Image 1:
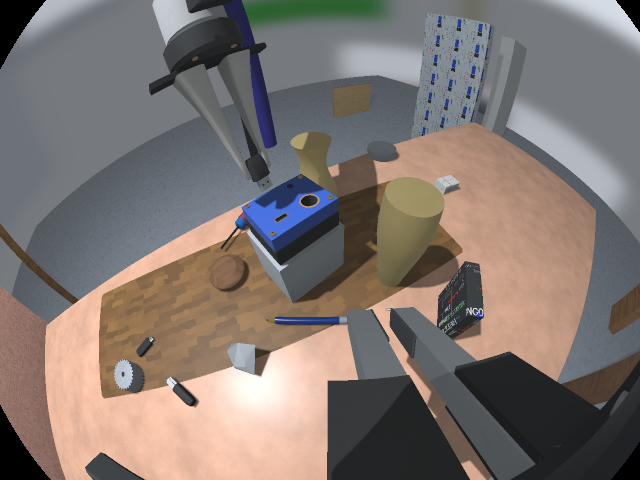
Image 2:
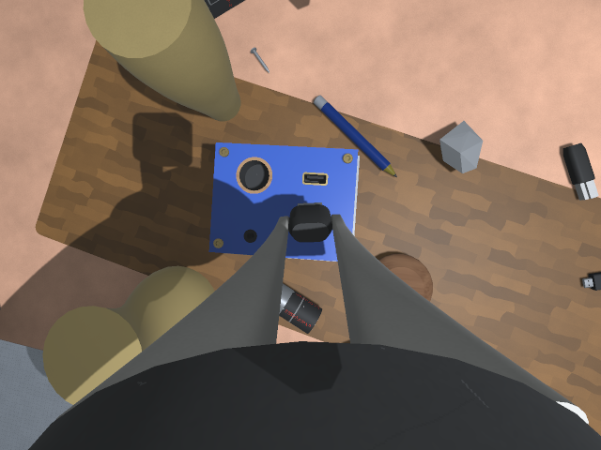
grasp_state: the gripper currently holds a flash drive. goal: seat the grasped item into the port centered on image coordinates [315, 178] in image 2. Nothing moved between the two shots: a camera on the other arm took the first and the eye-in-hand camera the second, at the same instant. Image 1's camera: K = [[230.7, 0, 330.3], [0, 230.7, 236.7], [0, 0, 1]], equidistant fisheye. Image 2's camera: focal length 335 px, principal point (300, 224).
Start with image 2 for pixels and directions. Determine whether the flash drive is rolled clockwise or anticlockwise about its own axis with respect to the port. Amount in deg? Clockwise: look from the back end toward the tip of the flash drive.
anticlockwise, 6°

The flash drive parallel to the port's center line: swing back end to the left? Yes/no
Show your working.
Tip at (309, 207)
30 mm back along its center line: (310, 229)
If it were straight, that would be at (306, 203)
The difference has a component of 3.3 px to the right
At about 2.47 px/mm, that's 3.3 / 2.47 = 1.3 mm
Its back end leans asin(1.3 / 30) = 2° that way, so its tip points to the left
Final answer: yes

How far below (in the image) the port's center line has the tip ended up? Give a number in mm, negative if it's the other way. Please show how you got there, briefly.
Tip at (309, 207), port at (315, 178)
Gap along the axis ≈ 26.9 mm
Pushed straight in, it lands at (311, 209)
Its miss has a component of 30.3 px toward the bottom of the picture
Scale that way ≈ 1.75 px/mm
Offset = 30.3 / 1.75 = 17.3 mm
Final answer: 17.3

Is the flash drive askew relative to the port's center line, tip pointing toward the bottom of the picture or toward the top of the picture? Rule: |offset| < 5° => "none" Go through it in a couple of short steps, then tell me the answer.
Tip at (309, 207)
30 mm back along its center line: (310, 229)
If it were straight, that would be at (306, 203)
The difference has a component of 25.8 px toward the bottom of the picture
At about 2.47 px/mm, that's 25.8 / 2.47 = 10.4 mm
Its back end leans asin(10.4 / 30) = 20° that way, so its tip points toward the top of the picture
Final answer: up
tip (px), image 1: (267, 188)
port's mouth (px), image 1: (281, 217)
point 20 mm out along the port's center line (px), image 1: (277, 202)
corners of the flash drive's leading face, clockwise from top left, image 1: (261, 191), (270, 184), (273, 185), (263, 191)
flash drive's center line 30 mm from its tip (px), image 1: (253, 160)
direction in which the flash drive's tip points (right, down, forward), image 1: [0.31, 0.75, 0.58]
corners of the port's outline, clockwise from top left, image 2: (304, 173), (326, 175), (325, 183), (303, 182)
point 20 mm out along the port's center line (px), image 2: (314, 173)
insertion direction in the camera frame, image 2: [0.07, -0.01, 1.00]
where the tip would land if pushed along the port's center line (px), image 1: (272, 208)

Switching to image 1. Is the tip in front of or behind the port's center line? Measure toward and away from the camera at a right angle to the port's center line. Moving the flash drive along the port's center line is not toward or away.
behind
